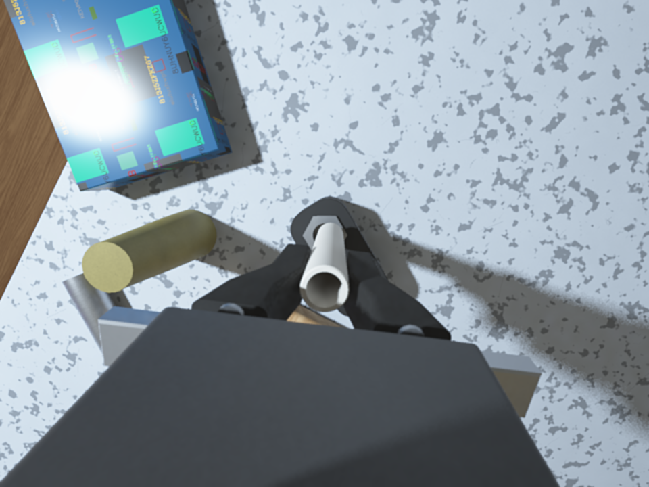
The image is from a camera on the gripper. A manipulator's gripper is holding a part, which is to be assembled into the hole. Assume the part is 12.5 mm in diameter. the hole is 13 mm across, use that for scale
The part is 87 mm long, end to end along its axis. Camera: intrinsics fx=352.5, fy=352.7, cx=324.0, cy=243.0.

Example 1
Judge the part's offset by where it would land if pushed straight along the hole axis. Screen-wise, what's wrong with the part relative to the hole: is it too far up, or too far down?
It's too far up on the screen.
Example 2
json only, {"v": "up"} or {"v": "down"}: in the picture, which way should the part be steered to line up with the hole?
{"v": "down"}
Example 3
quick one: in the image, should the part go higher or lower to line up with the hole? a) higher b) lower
b
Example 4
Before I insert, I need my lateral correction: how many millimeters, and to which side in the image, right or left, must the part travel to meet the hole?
3.2 mm, left
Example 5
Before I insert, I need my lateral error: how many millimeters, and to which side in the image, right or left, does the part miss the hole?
3.2 mm, right
